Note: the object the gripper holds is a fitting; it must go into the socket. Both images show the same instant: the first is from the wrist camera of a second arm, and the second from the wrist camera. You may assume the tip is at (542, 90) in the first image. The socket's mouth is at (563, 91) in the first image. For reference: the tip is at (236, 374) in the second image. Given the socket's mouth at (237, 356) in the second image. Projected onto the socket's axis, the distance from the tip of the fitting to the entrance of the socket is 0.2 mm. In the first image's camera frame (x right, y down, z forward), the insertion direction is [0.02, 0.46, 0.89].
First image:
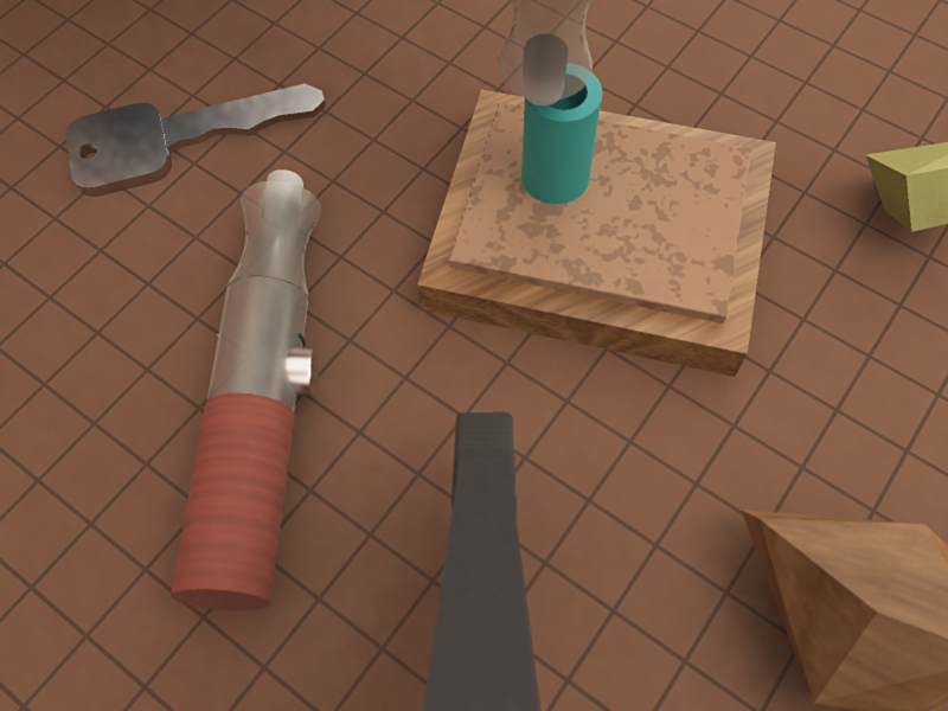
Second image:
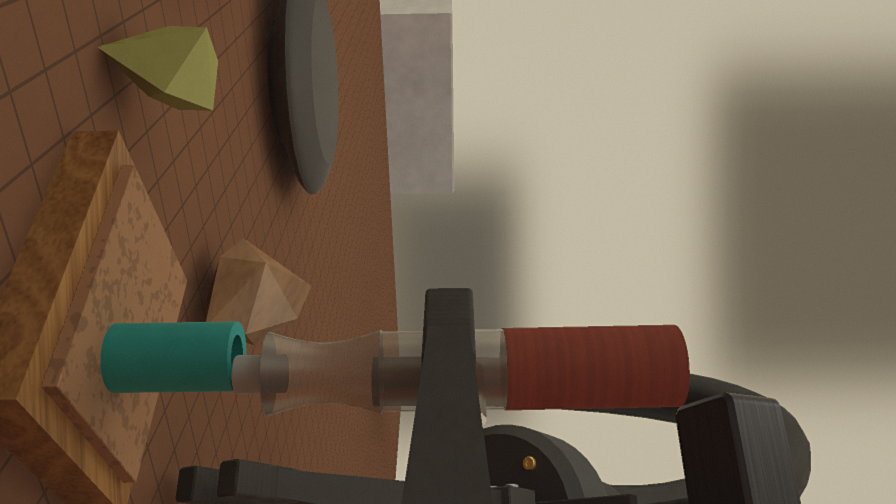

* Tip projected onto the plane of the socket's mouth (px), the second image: (235, 374)
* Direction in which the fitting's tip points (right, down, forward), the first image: [0.00, 0.44, 0.90]
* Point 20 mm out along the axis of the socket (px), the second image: (345, 354)
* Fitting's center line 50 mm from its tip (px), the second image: (510, 368)
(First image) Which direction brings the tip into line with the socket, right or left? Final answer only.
Right
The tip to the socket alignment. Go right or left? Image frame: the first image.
Right
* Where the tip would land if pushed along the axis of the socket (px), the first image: (542, 91)
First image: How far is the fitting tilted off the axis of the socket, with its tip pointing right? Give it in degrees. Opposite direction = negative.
-1
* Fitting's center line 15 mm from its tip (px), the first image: (548, 21)
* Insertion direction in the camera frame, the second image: [-1.00, 0.01, 0.01]
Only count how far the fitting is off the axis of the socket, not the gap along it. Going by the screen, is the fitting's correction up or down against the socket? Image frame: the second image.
The correction is up on the screen.
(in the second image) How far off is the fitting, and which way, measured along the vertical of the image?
3.3 mm toward the bottom
